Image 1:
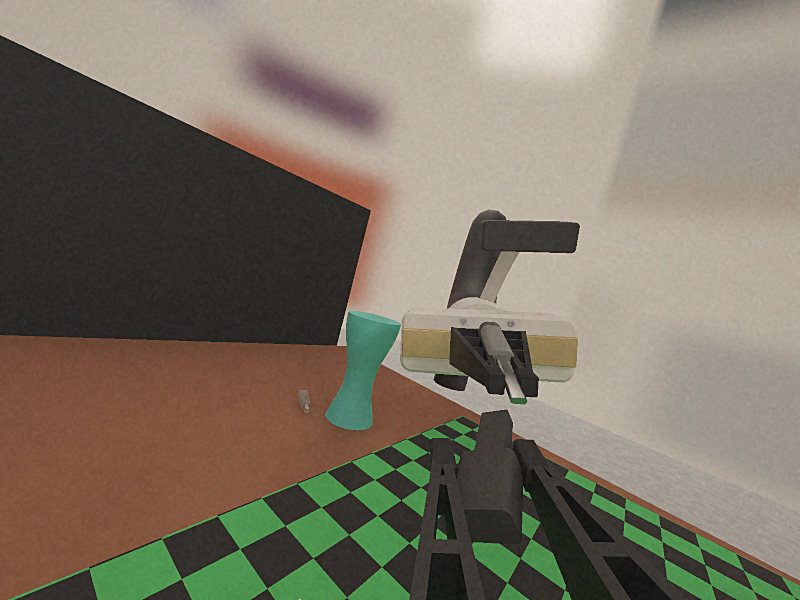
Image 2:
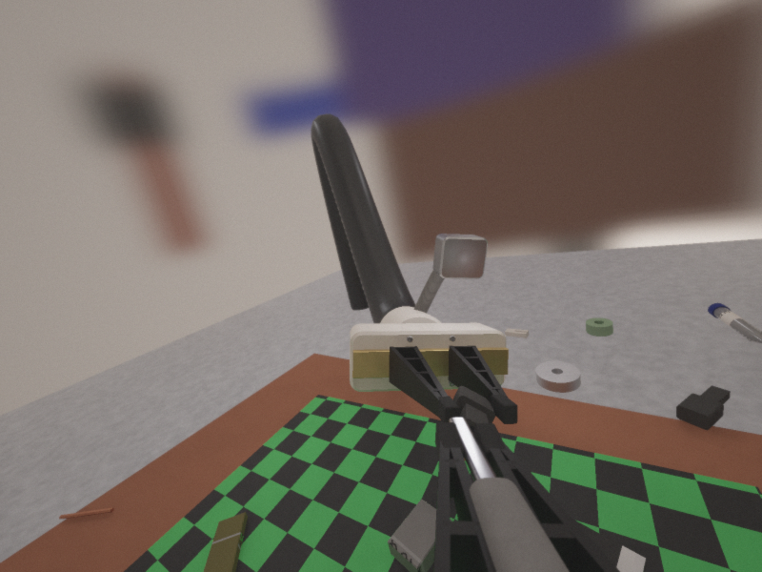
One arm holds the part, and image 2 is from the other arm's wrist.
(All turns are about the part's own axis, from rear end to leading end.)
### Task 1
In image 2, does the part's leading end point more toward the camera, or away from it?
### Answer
Toward
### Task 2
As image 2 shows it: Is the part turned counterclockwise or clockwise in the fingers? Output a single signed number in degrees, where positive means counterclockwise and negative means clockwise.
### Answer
-26.4
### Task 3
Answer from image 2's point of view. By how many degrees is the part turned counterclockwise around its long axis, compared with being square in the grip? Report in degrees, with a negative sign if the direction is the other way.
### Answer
-26.4
